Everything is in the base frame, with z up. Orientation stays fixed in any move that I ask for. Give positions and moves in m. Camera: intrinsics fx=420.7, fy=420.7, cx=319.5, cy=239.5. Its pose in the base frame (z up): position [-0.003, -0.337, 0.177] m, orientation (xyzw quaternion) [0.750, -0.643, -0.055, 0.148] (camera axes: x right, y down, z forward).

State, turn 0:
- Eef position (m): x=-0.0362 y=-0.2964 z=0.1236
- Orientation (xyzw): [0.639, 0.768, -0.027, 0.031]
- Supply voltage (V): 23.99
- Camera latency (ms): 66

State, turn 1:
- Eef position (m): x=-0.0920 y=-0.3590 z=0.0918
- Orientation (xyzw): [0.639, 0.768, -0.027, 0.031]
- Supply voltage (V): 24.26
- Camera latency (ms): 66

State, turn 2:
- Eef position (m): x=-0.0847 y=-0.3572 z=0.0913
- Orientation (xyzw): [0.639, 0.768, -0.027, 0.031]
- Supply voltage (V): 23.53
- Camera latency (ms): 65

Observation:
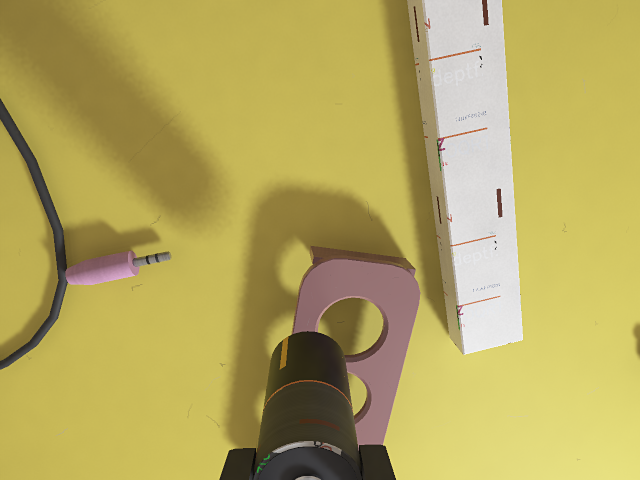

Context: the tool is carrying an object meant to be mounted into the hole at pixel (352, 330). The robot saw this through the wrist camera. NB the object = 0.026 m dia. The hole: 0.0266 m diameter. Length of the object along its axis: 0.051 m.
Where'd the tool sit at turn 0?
x=-0.0362 y=-0.2964 z=0.1236

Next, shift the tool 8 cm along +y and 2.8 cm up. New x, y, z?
x=-0.0847 y=-0.2772 z=0.1193
